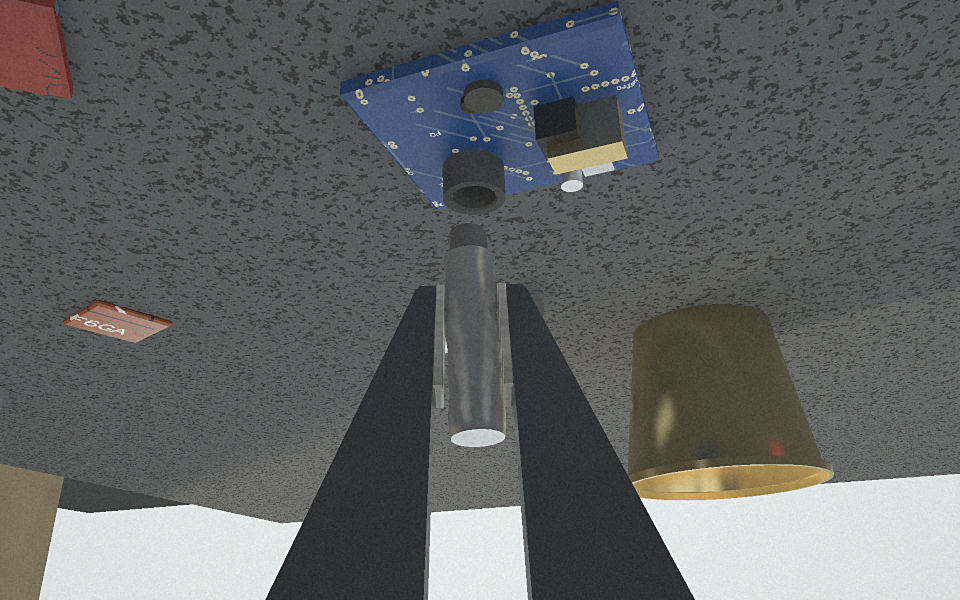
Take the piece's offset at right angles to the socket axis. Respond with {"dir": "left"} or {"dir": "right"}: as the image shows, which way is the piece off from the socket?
{"dir": "left"}
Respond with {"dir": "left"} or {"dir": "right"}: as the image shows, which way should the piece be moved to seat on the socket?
{"dir": "right"}
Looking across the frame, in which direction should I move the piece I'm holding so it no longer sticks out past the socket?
To the right.
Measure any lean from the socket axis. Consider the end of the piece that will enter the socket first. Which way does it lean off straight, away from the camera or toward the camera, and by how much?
Away from the camera, 5°
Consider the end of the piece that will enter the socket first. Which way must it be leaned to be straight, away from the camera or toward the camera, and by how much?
Toward the camera, 5°
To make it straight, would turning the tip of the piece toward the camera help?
Yes
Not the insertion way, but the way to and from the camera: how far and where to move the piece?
2 mm closer to the camera
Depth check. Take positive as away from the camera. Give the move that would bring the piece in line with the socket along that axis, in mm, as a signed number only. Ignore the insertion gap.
-2
